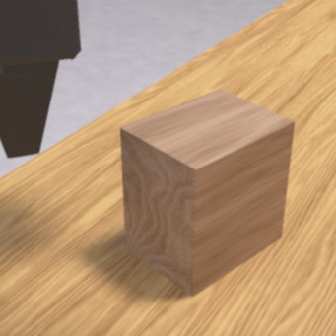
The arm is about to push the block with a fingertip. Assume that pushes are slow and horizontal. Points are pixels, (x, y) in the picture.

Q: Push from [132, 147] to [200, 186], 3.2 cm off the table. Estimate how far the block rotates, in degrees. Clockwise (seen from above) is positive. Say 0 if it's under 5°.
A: 23
